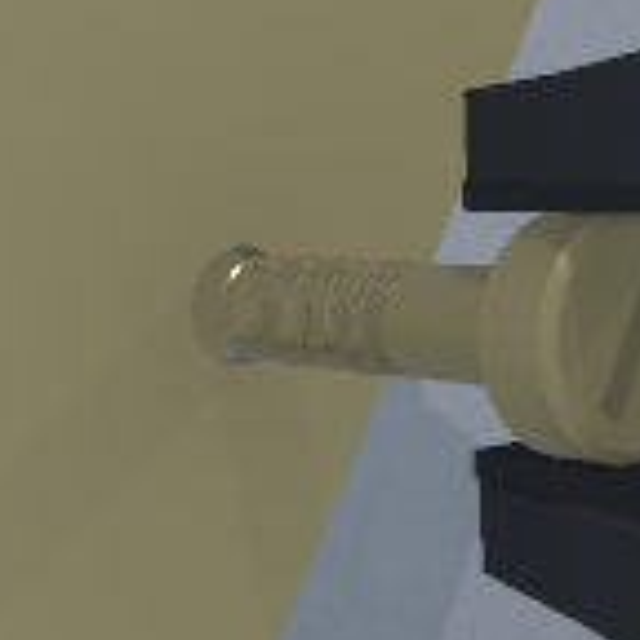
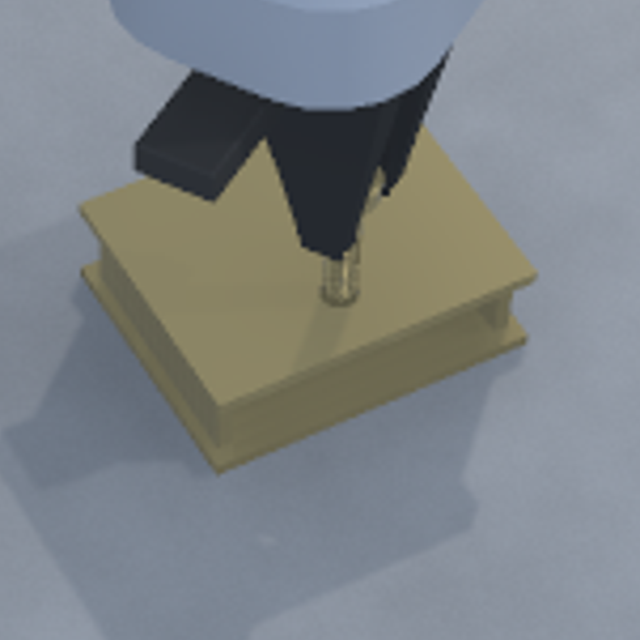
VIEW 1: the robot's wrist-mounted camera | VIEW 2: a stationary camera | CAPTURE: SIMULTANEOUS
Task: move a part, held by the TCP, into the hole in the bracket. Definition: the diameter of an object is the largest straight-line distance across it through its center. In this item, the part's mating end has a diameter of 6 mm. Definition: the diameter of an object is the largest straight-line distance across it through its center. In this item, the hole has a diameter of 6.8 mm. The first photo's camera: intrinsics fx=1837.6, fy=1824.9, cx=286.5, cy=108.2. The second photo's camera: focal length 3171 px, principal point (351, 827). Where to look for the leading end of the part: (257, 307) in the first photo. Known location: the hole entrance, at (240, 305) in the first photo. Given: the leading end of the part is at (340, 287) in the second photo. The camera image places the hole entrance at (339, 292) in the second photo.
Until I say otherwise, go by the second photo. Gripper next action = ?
It's lined up and straight, so push it straight in.
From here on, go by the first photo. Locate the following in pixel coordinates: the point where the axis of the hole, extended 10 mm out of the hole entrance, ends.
(355, 315)
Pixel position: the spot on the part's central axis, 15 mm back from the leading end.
(440, 321)
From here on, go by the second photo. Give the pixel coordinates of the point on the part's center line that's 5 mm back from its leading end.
(341, 267)
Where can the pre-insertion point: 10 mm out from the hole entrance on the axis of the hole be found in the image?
(342, 253)
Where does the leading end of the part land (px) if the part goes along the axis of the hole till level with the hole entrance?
(339, 293)
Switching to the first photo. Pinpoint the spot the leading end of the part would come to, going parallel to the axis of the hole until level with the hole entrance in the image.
(241, 306)
